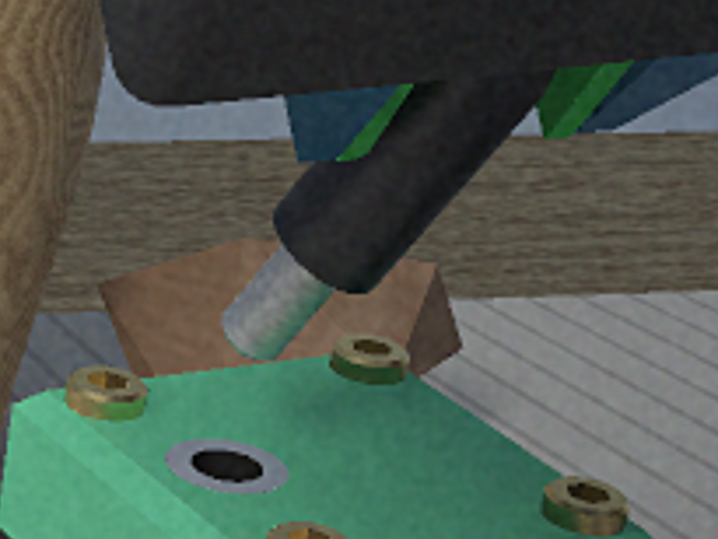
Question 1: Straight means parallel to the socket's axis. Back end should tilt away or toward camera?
away
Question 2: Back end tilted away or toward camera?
toward
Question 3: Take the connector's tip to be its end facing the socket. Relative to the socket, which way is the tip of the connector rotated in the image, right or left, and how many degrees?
Left, 26 degrees
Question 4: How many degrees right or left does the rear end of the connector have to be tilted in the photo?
26° left.
